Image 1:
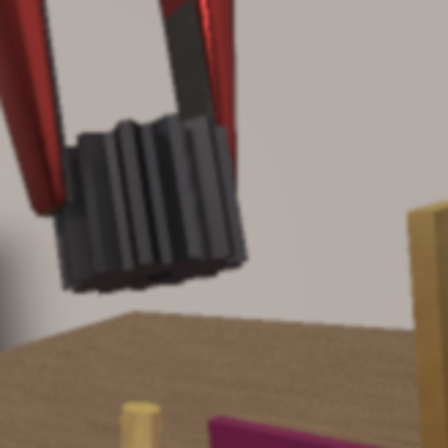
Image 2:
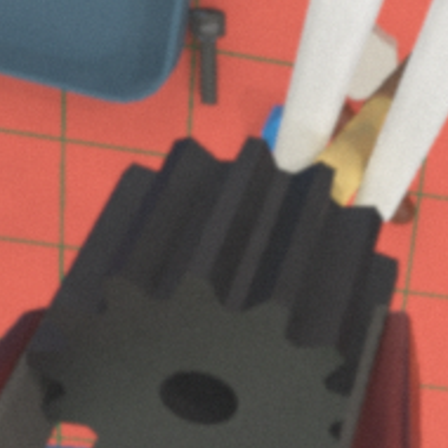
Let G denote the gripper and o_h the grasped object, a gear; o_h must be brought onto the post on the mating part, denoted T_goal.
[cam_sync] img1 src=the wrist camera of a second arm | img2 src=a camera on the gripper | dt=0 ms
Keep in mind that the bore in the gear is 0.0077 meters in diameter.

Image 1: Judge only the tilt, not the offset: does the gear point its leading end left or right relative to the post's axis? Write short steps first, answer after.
Leading end at (153, 277)
20 mm back along its center line: (136, 169)
If it were straight, that would be at (157, 162)
The difference has a component of 21.1 px left
At about 5.74 px/mm, that's 21.1 / 5.74 = 3.7 mm
Its back end leans asin(3.7 / 20) = 11° that way, so its leading end points right
Answer: Right
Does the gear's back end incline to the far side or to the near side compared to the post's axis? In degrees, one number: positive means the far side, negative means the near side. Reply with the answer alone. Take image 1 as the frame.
16
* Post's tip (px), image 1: (141, 407)
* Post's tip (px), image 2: (317, 196)
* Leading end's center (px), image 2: (255, 254)
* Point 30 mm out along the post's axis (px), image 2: (252, 274)
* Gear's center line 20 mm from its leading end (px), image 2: (208, 373)
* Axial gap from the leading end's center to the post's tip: 23.8 mm
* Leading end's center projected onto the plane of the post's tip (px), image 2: (306, 195)
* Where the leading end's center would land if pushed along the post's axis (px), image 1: (148, 406)
